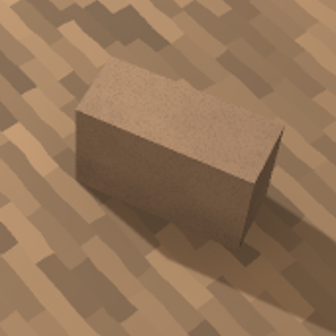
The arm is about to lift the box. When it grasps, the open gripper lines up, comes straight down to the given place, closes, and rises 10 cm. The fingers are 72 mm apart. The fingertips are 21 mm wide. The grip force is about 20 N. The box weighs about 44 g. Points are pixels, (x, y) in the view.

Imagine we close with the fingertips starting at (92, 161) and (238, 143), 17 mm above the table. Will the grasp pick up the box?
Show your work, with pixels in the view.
Way in: a finger hits the box at (90, 93).
Answer: No.
